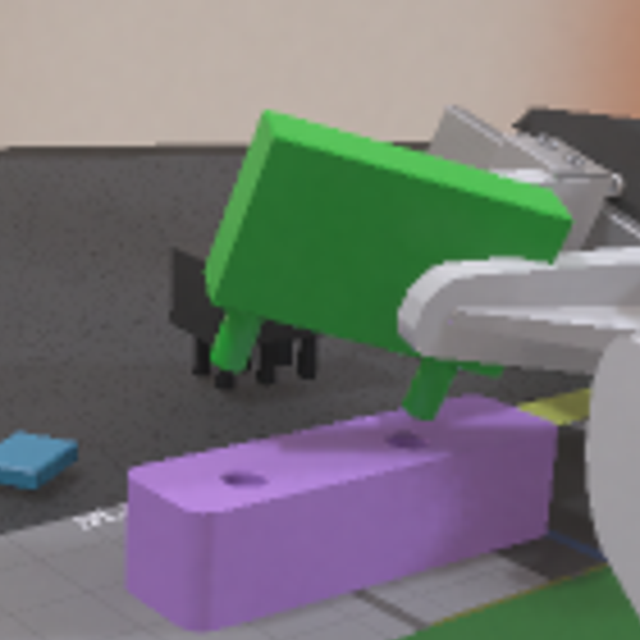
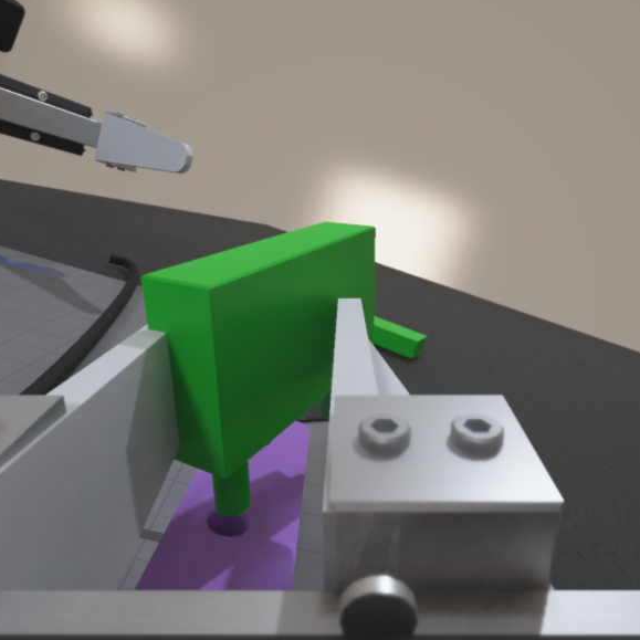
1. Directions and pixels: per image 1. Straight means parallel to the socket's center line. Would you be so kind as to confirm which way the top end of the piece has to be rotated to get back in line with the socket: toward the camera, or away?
Away

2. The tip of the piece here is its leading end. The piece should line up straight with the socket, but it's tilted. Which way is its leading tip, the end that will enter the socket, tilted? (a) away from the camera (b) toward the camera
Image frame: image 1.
a

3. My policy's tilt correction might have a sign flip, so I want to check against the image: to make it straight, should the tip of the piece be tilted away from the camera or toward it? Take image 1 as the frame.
The tip should be tilted toward the camera.

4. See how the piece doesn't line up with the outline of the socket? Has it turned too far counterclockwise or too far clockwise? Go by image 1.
clockwise

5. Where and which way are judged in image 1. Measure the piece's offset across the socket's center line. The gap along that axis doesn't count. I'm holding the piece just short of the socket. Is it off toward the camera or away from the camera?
It's off away from the camera.

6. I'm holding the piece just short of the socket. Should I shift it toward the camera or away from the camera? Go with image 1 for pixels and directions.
I should shift it toward the camera.

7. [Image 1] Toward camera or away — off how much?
10 mm away from the camera.

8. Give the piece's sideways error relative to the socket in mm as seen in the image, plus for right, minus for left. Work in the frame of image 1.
-2 mm

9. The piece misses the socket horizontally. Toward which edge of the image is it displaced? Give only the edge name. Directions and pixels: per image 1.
left

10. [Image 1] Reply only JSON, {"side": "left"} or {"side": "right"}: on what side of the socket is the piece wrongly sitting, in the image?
{"side": "left"}

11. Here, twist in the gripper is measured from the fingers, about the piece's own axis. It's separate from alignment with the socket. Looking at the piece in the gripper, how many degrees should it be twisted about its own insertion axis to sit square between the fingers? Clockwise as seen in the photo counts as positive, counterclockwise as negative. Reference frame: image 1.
-28°

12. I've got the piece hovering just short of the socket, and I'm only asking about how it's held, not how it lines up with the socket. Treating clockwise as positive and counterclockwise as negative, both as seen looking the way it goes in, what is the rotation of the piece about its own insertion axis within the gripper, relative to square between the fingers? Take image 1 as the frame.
28°

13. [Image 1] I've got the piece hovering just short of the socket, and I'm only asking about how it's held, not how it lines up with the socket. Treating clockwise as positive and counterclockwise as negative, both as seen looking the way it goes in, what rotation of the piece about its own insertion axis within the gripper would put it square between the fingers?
-28°

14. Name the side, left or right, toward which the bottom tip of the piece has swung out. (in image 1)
left

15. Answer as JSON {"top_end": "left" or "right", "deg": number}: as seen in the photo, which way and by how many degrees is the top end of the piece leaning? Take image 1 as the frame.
{"top_end": "right", "deg": 18}

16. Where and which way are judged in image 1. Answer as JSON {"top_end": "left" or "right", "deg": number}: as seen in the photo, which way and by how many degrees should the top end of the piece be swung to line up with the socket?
{"top_end": "left", "deg": 18}
